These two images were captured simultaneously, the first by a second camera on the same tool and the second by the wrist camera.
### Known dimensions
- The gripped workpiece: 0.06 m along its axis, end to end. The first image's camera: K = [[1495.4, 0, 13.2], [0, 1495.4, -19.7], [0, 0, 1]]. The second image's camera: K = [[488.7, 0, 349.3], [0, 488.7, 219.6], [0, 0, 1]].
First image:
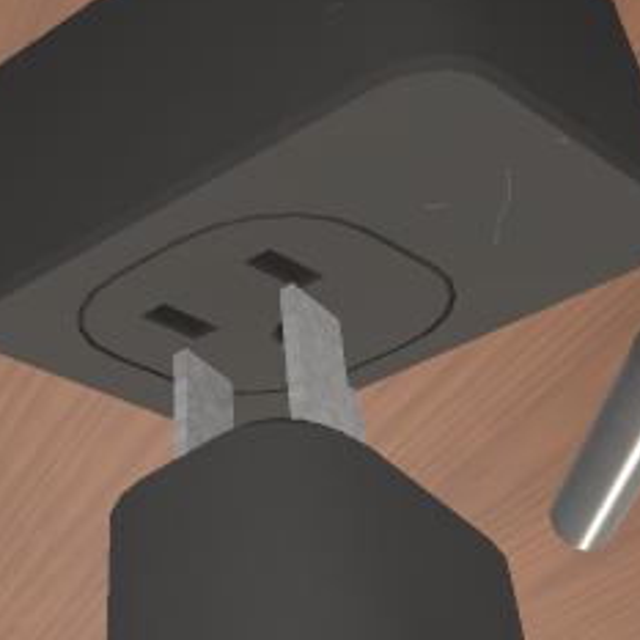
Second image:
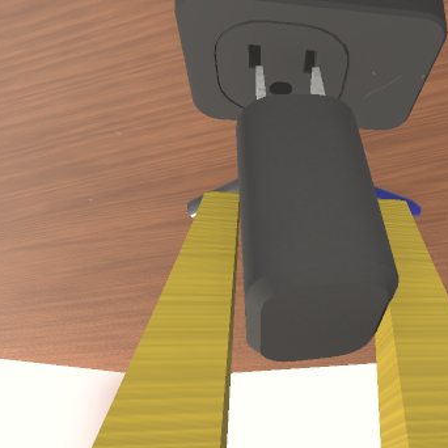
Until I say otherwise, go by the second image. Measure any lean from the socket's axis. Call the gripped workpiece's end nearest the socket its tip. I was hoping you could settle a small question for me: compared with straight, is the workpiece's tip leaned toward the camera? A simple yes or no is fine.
No

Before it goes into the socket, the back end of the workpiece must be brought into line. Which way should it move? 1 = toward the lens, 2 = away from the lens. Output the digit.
2

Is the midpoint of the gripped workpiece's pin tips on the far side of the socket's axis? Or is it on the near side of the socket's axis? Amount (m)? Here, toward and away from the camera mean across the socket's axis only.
far side, 0.0013 m

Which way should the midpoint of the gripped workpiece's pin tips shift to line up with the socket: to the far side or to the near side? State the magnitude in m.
near side, 0.0013 m

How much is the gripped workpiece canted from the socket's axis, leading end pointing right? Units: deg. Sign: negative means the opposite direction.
-6

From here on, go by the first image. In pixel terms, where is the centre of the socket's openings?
x=266, y=312

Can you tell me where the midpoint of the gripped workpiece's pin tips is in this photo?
x=291, y=363

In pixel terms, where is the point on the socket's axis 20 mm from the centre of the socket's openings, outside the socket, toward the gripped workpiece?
x=302, y=524

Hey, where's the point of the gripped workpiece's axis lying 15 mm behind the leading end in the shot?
x=304, y=503

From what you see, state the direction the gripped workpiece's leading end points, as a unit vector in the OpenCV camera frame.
[0.08, -0.57, 0.82]

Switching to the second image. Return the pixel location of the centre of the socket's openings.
x=282, y=74

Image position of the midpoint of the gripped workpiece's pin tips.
x=286, y=95

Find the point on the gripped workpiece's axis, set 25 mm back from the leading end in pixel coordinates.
x=297, y=172

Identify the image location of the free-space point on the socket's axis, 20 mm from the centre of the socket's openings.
x=280, y=146

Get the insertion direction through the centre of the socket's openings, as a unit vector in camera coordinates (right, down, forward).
[-0.03, -0.92, 0.38]

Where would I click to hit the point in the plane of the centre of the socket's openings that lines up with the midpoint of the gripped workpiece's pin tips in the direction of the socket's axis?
x=286, y=78

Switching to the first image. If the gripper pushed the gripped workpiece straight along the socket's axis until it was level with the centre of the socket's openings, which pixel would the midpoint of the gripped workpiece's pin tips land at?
x=282, y=312

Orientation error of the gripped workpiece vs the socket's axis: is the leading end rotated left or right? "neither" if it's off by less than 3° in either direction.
right
